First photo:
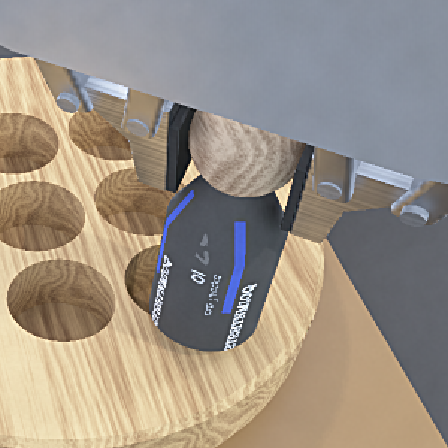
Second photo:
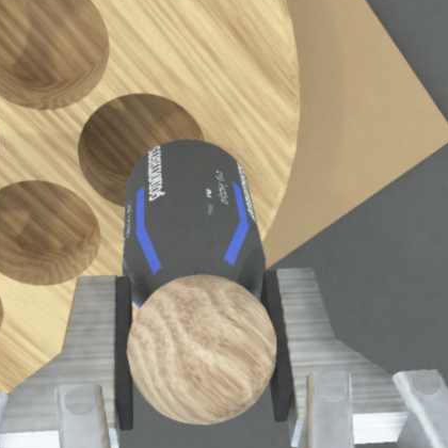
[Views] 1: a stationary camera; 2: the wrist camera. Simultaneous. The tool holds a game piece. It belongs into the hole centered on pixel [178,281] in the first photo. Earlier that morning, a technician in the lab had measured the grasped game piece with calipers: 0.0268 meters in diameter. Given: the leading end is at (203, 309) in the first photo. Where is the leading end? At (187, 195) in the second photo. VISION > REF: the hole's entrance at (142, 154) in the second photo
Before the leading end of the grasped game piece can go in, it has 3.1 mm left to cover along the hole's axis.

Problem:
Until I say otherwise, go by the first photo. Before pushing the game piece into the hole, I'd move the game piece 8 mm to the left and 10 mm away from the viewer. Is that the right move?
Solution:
Yes. It's already straight, so go ahead.
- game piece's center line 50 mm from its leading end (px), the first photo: (245, 151)
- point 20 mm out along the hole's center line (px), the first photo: (190, 226)
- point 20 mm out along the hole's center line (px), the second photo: (142, 197)
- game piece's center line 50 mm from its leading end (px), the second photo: (200, 334)
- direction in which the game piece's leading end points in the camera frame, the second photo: [-0.11, -0.52, 0.84]
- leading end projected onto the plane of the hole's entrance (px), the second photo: (186, 188)
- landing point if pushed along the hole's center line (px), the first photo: (201, 317)
